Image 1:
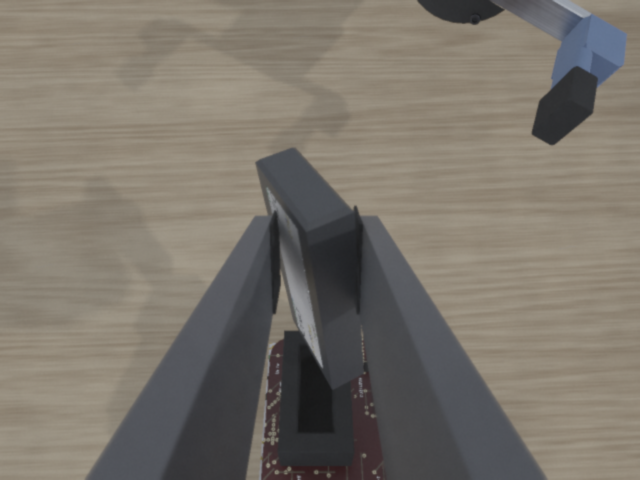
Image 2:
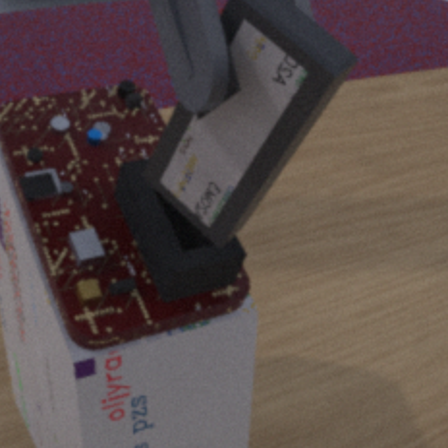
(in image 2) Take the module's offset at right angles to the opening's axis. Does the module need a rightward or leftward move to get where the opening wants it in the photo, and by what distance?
Leftward, 2 mm
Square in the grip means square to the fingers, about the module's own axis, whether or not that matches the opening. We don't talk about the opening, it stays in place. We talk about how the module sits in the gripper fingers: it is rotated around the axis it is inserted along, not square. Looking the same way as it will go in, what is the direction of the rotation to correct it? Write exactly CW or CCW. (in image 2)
CW
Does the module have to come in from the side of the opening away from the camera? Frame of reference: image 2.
No
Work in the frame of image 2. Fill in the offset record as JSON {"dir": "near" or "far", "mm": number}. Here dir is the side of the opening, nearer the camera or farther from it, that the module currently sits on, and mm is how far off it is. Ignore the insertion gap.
{"dir": "near", "mm": 9}
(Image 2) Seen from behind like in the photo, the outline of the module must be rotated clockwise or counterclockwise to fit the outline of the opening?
clockwise
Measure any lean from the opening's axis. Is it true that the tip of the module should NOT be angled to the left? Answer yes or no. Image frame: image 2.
yes
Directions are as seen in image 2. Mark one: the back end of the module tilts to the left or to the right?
right
